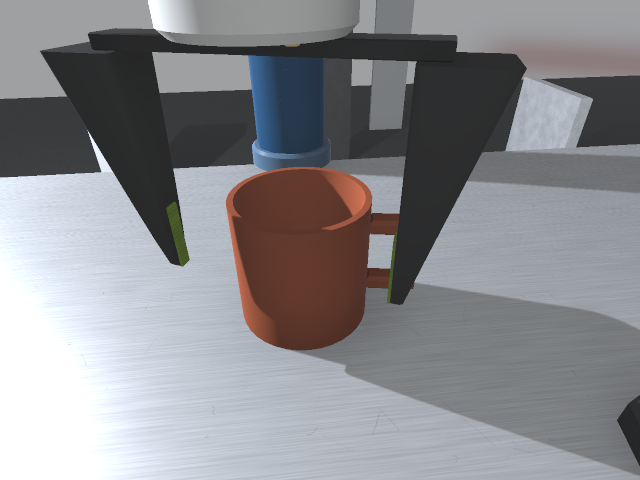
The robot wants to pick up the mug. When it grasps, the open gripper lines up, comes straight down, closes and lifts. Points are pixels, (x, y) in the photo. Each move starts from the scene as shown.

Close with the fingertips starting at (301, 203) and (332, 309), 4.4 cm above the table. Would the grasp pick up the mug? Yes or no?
Yes

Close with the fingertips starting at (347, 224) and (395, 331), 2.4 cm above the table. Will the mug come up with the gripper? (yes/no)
yes

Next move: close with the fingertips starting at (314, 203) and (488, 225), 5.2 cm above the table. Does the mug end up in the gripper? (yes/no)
no

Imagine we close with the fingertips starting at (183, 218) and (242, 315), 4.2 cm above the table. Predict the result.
The fingers miss it, and close on air.

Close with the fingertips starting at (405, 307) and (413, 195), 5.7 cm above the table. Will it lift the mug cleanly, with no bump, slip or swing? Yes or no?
Yes

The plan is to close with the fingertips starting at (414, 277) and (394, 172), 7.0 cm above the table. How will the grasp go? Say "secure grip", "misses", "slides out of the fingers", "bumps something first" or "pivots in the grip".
misses
